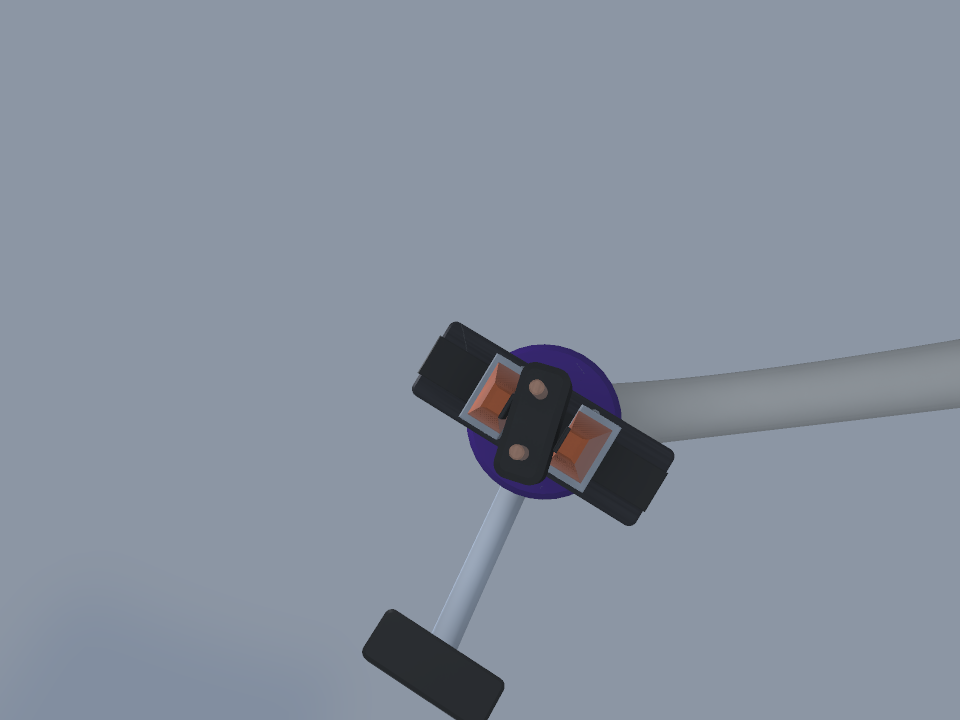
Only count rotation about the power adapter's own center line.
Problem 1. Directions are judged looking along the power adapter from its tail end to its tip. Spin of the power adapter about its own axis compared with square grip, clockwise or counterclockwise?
clockwise

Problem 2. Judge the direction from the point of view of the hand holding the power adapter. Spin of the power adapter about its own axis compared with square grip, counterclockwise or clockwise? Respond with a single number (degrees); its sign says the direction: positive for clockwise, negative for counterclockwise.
14
